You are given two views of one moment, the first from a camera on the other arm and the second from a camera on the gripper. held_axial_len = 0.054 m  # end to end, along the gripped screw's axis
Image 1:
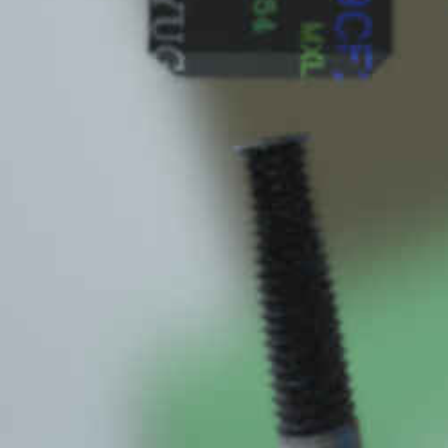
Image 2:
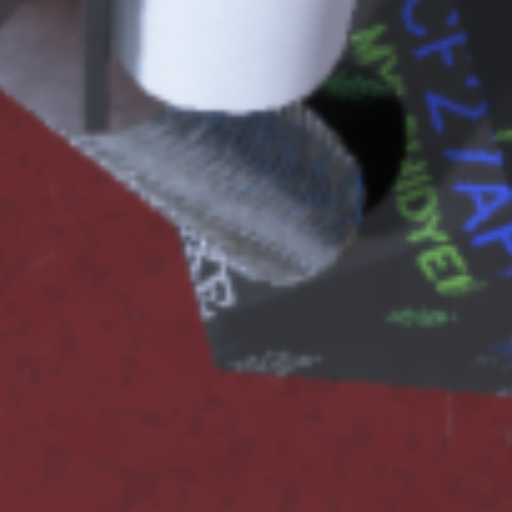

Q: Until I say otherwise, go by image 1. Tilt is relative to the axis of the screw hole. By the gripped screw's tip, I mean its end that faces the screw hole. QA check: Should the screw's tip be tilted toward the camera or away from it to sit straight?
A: The tip should be tilted 6.4° toward the camera.
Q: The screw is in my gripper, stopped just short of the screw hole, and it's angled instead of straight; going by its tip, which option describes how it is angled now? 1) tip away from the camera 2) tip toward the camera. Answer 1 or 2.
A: 1
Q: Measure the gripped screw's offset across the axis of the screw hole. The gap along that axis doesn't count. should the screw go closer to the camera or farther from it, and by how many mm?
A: closer to the camera, 3.8 mm
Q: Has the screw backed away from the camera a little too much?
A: Yes
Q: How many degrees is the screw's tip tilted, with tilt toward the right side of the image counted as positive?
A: -9.4°
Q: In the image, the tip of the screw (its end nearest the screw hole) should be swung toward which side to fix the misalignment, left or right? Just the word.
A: right
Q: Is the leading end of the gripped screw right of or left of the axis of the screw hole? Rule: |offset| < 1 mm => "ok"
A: ok
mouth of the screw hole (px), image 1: (278, 78)
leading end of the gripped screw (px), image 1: (272, 139)
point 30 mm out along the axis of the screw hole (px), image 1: (276, 401)
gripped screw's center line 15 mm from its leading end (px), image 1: (296, 294)
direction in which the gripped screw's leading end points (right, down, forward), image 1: [-0.17, -0.97, 0.15]
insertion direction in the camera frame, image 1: [0.00, -1.00, 0.06]
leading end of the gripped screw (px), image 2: (287, 207)
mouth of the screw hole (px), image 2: (329, 141)
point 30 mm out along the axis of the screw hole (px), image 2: (46, 57)
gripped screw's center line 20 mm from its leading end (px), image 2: (160, 92)
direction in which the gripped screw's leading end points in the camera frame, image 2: [0.32, 0.15, 0.93]
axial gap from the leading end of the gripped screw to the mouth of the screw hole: 6.0 mm
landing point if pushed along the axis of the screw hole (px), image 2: (334, 218)
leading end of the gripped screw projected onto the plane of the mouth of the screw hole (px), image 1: (272, 78)
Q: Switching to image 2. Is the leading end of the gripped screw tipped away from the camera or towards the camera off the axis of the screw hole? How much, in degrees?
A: 5.2° away
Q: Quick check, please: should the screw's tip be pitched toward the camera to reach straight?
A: Yes
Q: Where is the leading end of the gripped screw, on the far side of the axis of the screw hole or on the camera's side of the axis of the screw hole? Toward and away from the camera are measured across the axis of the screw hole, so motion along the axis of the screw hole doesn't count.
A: camera's side
